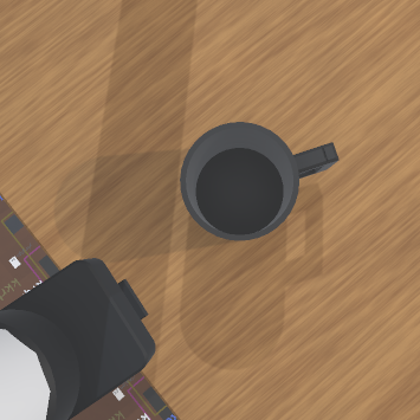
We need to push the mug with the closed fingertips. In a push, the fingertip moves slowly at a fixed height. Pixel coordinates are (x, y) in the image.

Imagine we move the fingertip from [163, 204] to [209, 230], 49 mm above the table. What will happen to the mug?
It slides, and turns counterclockwise by about 30° (seen from above).
